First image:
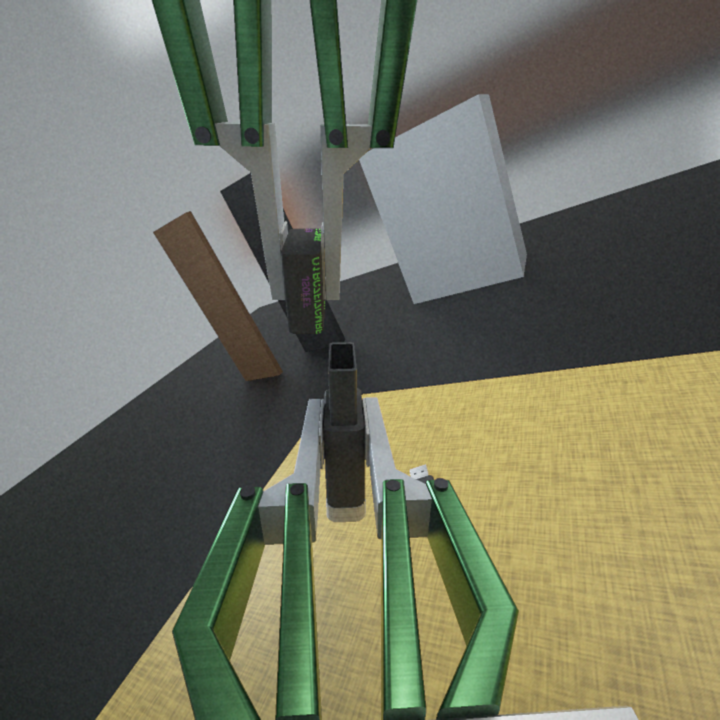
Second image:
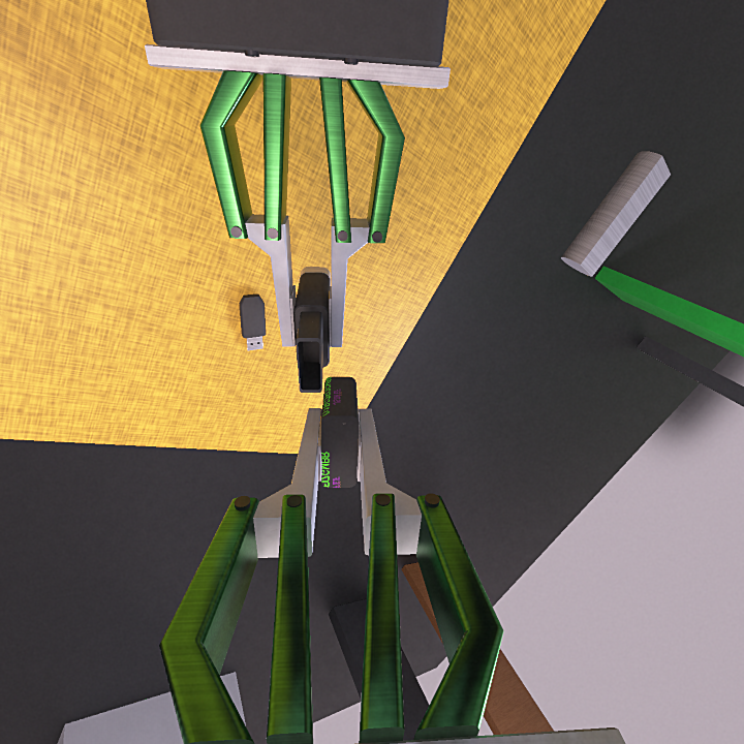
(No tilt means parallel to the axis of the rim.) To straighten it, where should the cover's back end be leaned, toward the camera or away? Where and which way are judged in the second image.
It should be leaned away from the camera.
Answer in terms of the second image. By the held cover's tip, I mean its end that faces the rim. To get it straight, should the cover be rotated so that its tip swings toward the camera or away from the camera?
Toward the camera
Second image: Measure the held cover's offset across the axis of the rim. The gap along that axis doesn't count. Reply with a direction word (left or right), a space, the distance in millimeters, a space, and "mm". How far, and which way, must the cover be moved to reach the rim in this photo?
left 15 mm
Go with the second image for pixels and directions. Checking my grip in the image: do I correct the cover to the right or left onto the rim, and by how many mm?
Left, 15 mm
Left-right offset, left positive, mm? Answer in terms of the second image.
-15 mm
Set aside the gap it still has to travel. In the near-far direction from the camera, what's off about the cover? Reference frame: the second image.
It's too far from the camera.
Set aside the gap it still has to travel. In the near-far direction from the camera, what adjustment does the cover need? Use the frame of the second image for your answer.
Move it nearer the camera.
